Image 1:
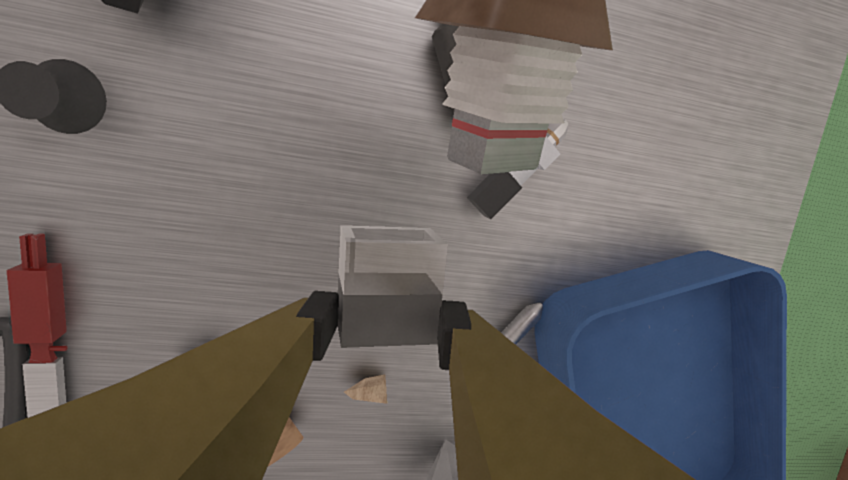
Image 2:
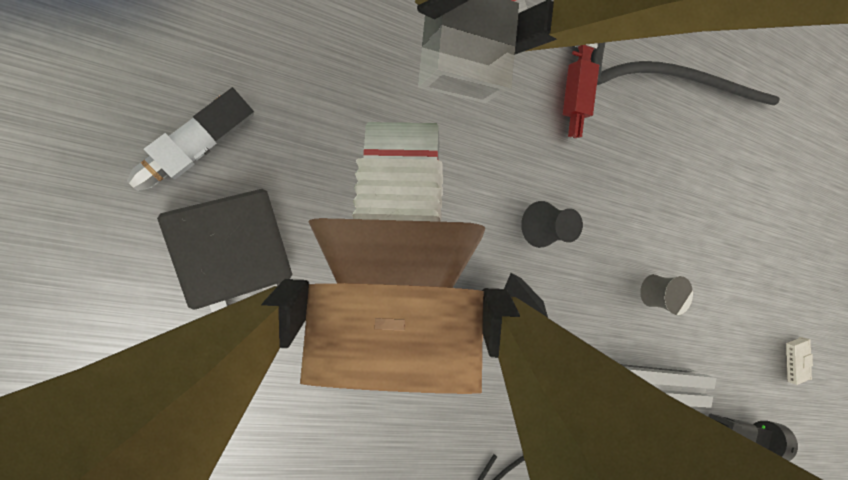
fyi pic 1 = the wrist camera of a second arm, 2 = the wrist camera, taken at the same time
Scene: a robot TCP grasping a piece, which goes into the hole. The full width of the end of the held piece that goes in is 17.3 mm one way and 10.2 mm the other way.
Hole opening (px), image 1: [392, 234]
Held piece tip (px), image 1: [492, 165]
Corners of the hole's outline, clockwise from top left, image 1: [351, 227], [424, 230], [435, 241], [355, 239]
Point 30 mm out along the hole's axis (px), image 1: [402, 96]
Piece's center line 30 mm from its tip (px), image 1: [525, 7]
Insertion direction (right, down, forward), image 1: [-0.09, 0.97, 0.24]
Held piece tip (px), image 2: [404, 131]
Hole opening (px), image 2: [463, 87]
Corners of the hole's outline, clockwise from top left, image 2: [427, 86], [442, 74], [500, 89], [482, 99]
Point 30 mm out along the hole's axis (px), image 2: [453, 194]
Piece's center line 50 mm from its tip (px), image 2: [392, 337]
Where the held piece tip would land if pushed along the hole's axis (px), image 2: [411, 60]
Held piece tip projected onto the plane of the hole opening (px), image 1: [482, 246]

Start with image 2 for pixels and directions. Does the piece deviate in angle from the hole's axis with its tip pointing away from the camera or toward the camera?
Away

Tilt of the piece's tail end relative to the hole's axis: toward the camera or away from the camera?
Toward

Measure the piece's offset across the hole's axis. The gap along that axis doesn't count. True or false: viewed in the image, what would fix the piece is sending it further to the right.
True

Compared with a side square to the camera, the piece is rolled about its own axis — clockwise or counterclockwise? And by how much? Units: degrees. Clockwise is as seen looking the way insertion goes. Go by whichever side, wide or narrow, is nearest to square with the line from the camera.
Counterclockwise, 7°

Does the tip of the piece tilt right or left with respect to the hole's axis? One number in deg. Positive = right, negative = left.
-3

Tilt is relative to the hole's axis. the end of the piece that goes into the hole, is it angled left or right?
left

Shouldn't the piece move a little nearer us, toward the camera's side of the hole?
No

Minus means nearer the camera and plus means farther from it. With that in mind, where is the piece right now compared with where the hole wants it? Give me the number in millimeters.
-14.7 mm

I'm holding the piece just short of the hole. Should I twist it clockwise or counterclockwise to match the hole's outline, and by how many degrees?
Clockwise, 25 degrees.

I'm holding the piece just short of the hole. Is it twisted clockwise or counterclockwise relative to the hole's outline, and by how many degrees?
Counterclockwise, 25 degrees.

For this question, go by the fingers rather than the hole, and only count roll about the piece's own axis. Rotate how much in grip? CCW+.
-4°

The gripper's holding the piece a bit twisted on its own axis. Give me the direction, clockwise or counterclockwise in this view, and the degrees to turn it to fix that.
Clockwise, 4°

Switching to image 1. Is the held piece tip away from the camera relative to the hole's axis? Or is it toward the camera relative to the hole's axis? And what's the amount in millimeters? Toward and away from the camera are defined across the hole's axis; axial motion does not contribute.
Toward, 2.8 mm

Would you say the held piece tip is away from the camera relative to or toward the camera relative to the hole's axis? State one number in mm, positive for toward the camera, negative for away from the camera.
+2.8
